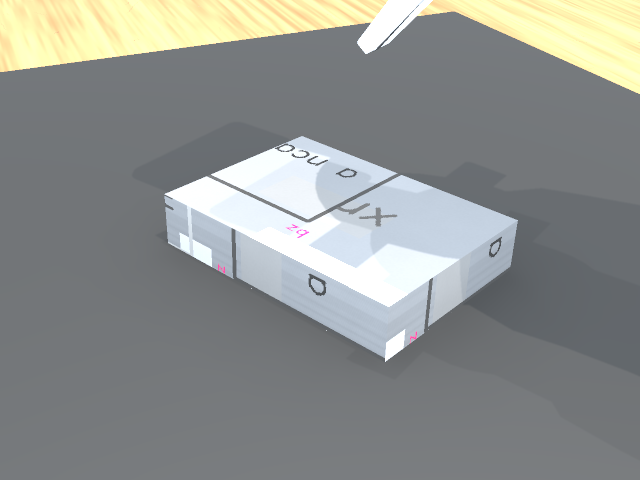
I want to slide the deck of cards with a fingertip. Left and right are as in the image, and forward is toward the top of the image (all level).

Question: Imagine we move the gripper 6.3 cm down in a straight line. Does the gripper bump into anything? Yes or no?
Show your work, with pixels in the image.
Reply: Path of the gripper's tip: (370, 44) to (361, 215)
Height above the table: 7.2 cm to 0.9 cm
After 5.2 cm, a finger hits the deck of cards at (366, 192).
Answer: Yes
